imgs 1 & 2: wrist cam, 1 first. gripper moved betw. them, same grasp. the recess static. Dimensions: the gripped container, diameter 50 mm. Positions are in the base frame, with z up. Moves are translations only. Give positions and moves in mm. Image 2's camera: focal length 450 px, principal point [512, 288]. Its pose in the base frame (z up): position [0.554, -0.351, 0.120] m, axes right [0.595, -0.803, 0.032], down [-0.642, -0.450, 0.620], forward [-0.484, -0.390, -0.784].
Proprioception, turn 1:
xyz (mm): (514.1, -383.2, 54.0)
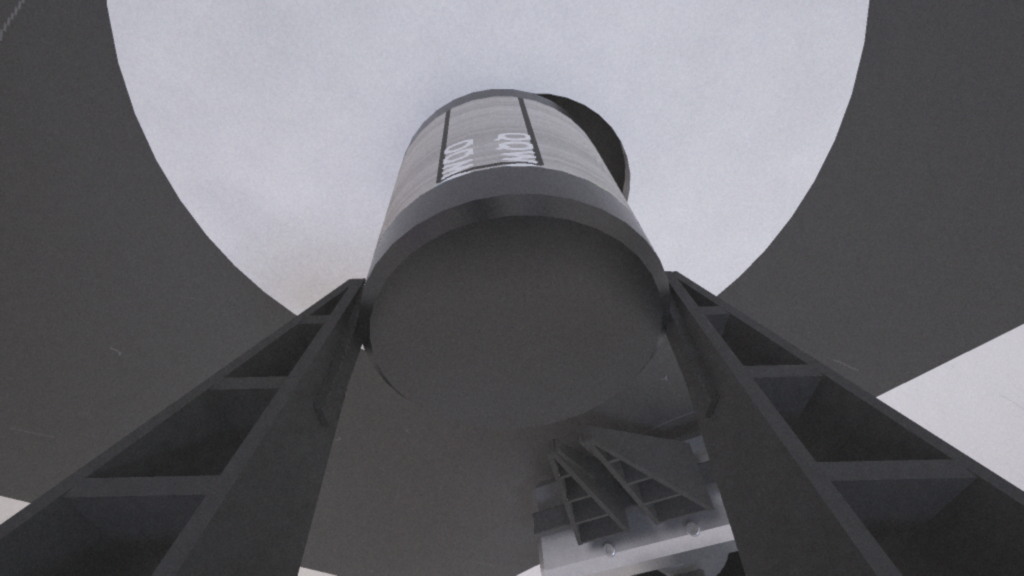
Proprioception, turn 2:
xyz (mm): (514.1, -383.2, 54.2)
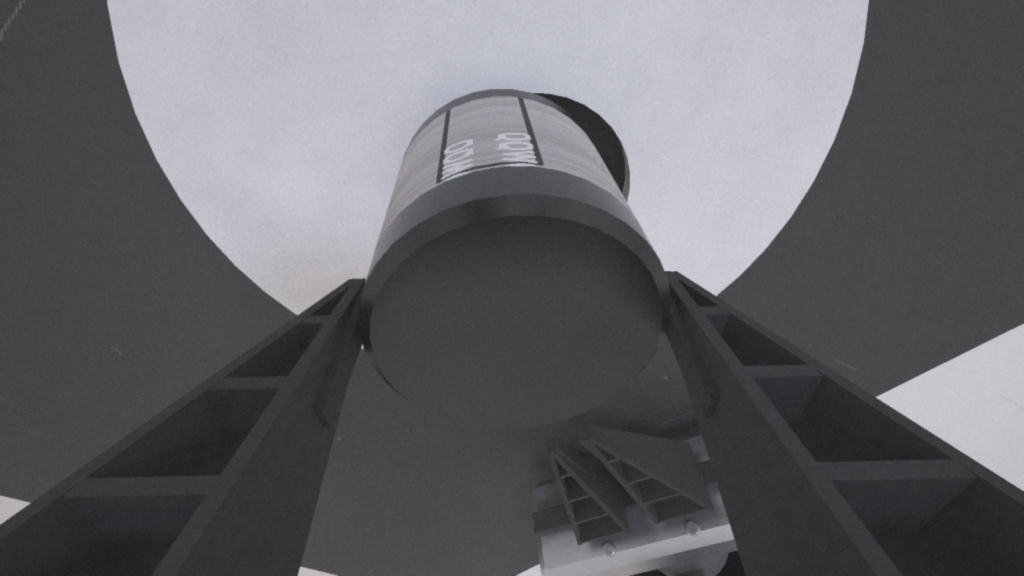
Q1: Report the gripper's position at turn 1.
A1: (514.1, -383.2, 54.0)

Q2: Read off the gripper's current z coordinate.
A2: 54.2 mm
